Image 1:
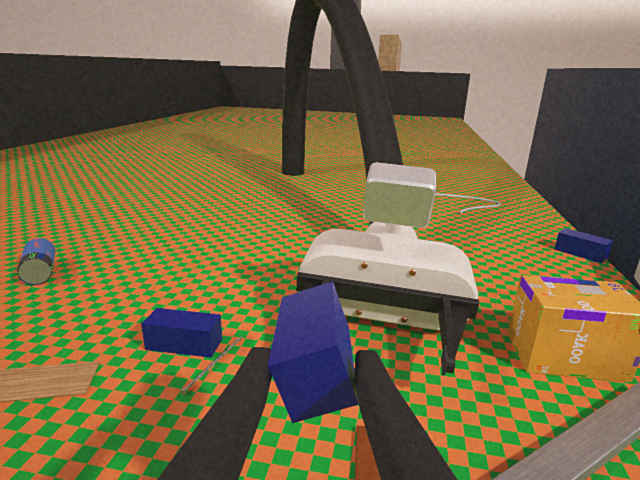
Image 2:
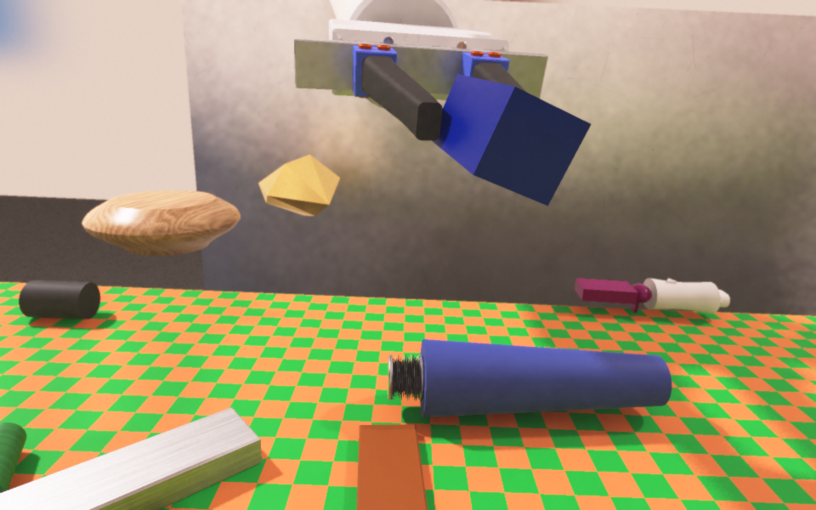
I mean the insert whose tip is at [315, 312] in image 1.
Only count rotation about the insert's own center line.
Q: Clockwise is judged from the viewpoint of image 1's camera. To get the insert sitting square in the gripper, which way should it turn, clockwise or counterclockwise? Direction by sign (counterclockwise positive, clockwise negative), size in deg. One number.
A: -20.4
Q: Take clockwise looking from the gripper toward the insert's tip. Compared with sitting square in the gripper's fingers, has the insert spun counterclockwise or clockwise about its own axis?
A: counterclockwise
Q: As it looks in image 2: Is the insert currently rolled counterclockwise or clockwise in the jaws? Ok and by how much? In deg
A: 20.4° clockwise
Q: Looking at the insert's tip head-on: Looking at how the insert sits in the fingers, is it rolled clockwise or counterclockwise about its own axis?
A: clockwise
